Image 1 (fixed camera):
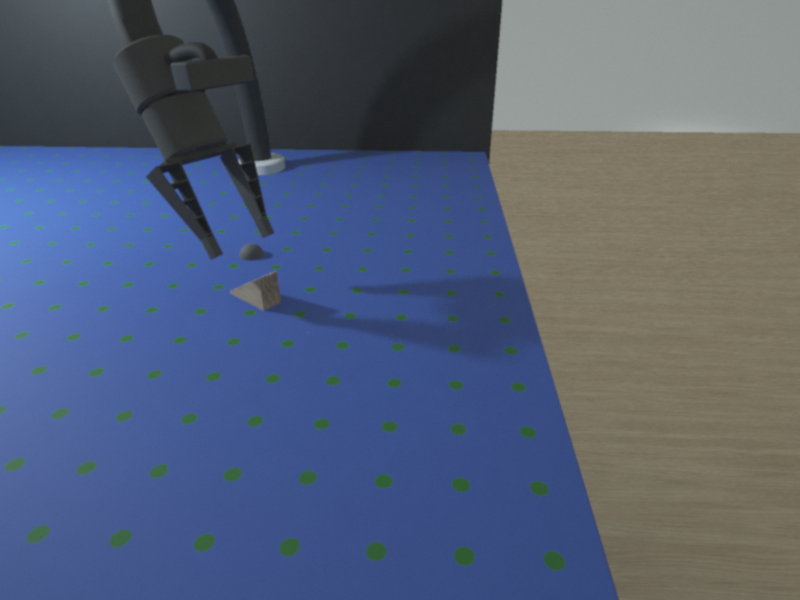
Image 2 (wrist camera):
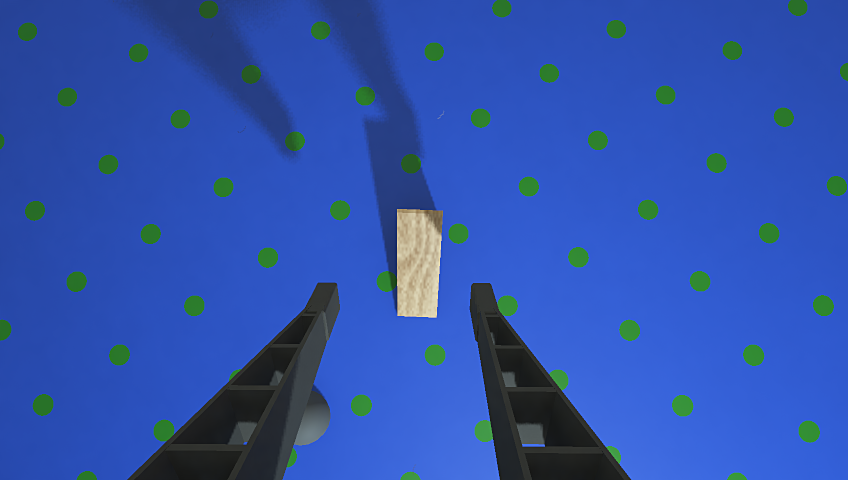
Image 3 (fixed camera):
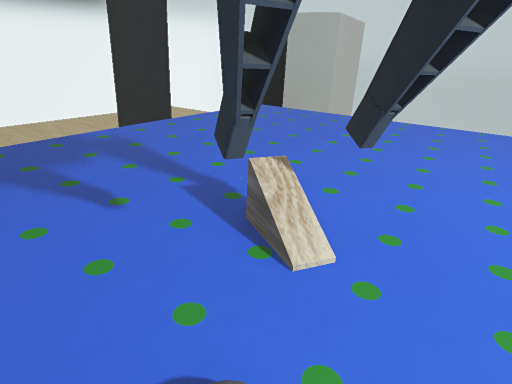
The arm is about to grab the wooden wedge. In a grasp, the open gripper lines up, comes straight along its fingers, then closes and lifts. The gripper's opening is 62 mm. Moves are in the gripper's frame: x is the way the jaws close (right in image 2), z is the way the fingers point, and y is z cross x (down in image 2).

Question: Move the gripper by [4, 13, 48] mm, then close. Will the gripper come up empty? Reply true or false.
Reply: false

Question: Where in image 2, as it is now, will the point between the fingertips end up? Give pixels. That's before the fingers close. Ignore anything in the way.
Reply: [415, 268]

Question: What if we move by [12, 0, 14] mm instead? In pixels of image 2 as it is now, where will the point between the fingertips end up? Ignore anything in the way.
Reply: [428, 280]

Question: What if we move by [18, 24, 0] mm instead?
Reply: [442, 335]

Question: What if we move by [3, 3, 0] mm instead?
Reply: [410, 301]

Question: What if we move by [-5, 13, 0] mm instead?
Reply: [393, 318]

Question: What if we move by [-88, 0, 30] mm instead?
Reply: [247, 263]

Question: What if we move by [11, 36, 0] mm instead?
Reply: [427, 354]
